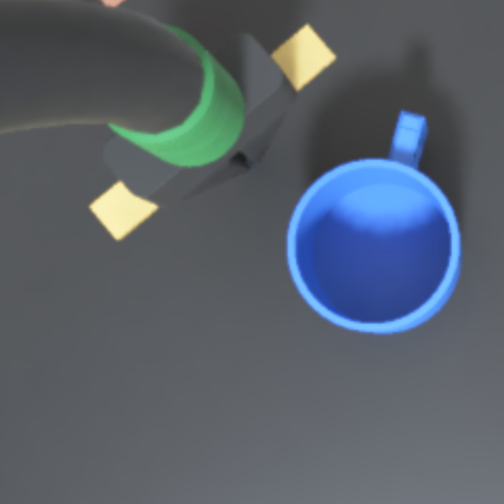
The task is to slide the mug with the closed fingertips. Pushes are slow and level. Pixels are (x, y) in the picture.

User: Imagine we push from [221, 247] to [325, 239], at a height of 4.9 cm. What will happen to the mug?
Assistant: It slides along with almost no turn.
